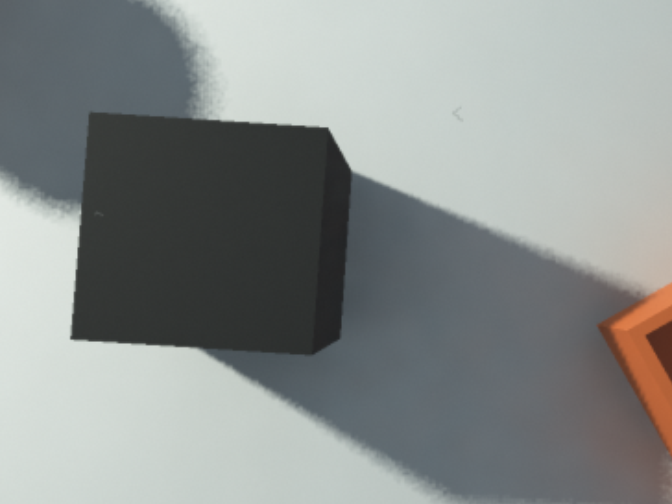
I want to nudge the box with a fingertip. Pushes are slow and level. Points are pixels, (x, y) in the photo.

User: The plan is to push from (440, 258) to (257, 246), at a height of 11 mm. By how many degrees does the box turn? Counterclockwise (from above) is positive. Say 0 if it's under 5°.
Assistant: 0
